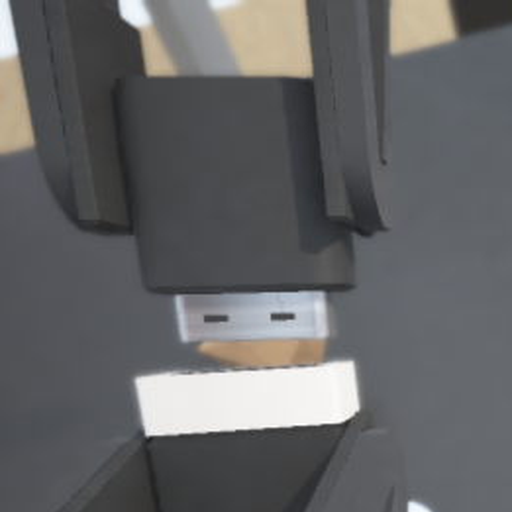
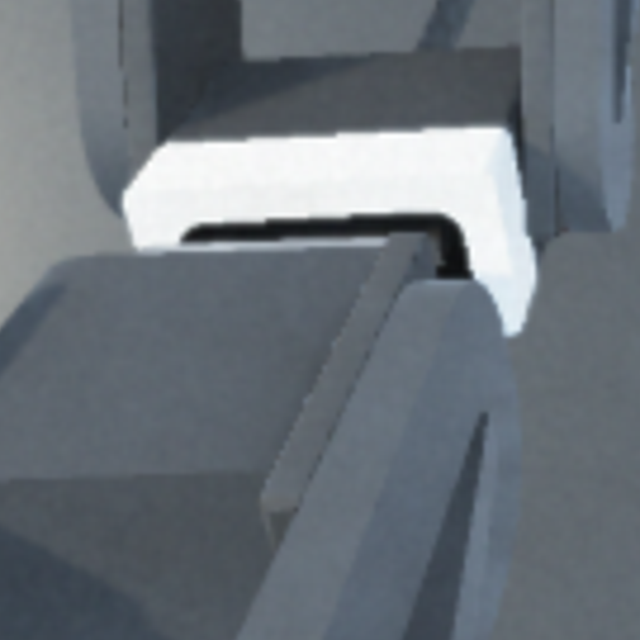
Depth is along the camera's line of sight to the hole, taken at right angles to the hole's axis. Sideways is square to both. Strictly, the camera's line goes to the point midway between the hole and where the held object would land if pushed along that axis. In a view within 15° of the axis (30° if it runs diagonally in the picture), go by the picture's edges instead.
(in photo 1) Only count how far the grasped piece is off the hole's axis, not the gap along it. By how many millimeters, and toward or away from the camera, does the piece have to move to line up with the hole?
1.2 mm away from the camera.
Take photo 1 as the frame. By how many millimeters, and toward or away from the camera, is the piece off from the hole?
1.2 mm toward the camera.
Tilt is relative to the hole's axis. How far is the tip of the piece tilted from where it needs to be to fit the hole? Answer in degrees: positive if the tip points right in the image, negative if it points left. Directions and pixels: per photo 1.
-2°
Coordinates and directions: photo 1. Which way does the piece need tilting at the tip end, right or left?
Right
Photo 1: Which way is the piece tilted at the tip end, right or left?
Left
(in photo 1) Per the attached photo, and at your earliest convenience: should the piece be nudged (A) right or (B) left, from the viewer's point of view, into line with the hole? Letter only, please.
B
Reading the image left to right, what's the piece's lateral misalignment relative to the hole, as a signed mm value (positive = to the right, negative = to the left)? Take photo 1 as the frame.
+1.8 mm
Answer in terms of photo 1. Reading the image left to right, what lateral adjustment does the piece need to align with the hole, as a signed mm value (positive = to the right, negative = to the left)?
-1.8 mm
